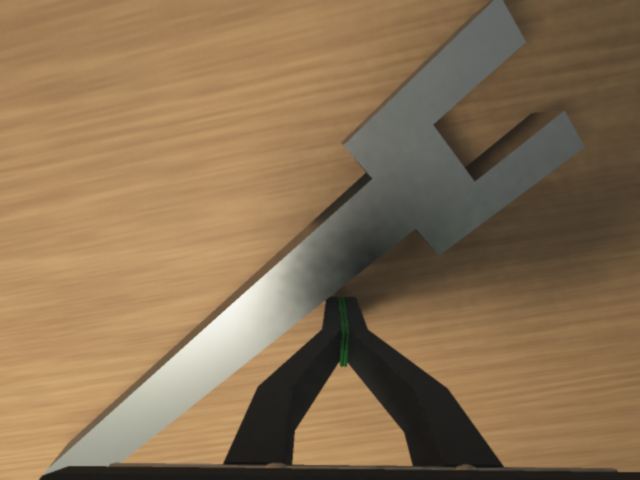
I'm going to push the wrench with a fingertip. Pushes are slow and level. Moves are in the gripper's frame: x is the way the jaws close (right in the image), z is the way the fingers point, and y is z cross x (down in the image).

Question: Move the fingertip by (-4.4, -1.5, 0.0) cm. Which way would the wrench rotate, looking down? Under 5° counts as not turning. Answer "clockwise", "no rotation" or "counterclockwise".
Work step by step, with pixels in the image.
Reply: The push goes from (340, 312) to (235, 280).
In the image, it goes mostly left.
The center of mass is at (252, 316).
The push's line passes above the center of mass.
Pushing left, above the center of mass, turns it counterclockwise.
Answer: counterclockwise
